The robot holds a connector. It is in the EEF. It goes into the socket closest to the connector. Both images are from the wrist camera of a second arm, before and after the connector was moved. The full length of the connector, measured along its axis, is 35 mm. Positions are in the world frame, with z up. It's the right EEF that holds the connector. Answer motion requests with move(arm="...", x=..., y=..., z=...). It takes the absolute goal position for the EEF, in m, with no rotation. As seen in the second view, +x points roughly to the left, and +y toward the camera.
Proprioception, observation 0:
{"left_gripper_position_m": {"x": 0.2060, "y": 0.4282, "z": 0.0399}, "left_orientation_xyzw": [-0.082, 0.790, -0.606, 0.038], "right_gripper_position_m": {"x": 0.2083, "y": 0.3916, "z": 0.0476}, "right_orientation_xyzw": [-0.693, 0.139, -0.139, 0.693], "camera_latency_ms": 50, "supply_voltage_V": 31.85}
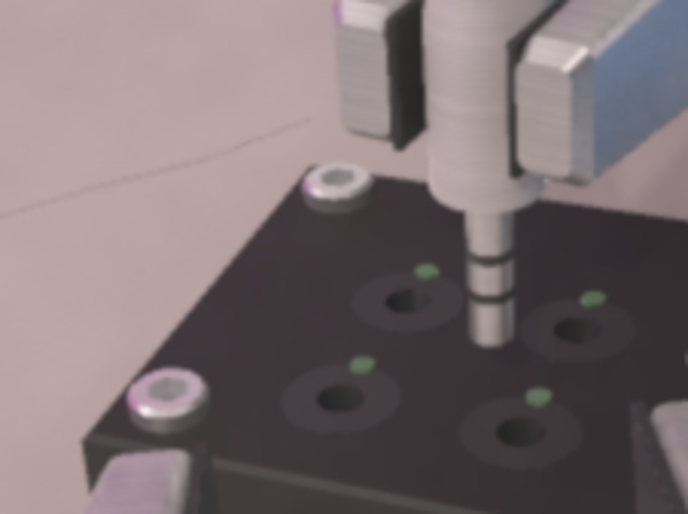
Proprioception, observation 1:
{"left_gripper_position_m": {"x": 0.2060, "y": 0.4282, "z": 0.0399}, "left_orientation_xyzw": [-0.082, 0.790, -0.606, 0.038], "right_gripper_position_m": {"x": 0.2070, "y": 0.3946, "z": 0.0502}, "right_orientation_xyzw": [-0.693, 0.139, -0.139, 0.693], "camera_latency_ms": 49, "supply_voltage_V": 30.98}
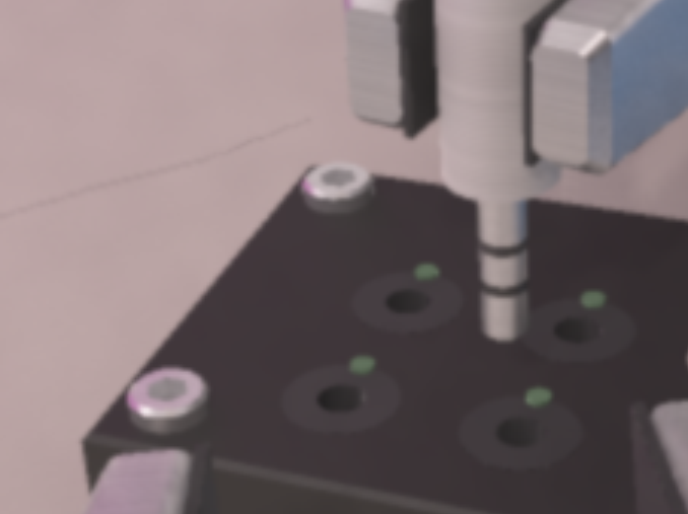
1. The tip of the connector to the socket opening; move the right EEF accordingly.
move(arm="right", x=0.2061, y=0.3928, z=0.0394)
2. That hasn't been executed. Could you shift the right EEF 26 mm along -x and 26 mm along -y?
move(arm="right", x=0.1810, y=0.3686, z=0.0502)
